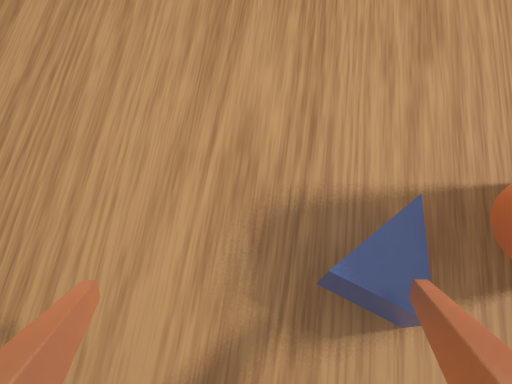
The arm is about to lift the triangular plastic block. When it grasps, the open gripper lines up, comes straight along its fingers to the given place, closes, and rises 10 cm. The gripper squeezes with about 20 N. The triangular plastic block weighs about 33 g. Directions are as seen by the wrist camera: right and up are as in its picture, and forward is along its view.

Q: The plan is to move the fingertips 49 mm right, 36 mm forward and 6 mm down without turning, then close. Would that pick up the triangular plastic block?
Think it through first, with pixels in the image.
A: Open fingertips: (242, 282) and (489, 282)
Their height above the table: 15 mm
Way in: clear.
The fingers overlap it by 27 mm from their tips.
Width at the pads: 39 mm
Once gripped, the pads press on it head-on.
Weight: about 33 g
Center of mass: (381, 268)
The pads can hold that.
Answer: Yes.

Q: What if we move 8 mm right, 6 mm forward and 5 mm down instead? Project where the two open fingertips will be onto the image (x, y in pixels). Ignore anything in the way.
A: (127, 298) and (425, 297)

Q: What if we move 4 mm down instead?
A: (99, 299) and (410, 298)

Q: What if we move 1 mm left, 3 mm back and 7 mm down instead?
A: (91, 312) and (409, 311)
